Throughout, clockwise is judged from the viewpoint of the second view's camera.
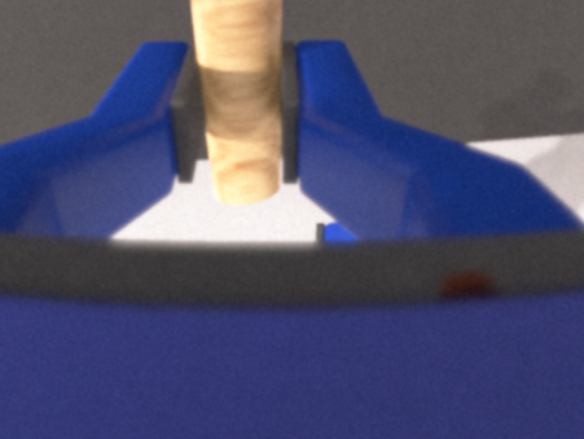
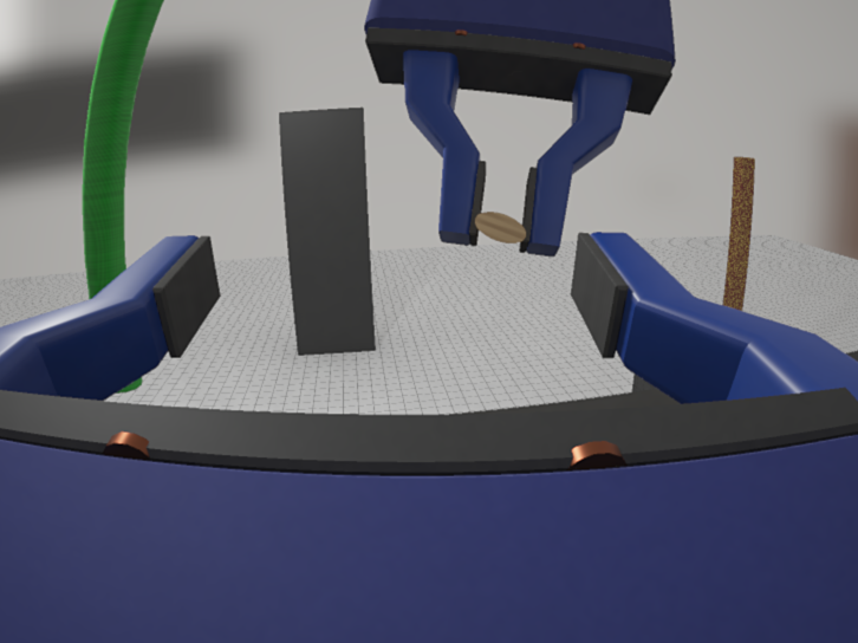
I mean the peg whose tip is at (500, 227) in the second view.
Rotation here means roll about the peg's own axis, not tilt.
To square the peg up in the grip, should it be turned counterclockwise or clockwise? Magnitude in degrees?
Counterclockwise, 13°
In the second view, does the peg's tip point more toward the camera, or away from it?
Toward
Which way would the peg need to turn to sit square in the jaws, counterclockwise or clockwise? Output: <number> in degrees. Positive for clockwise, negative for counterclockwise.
-13
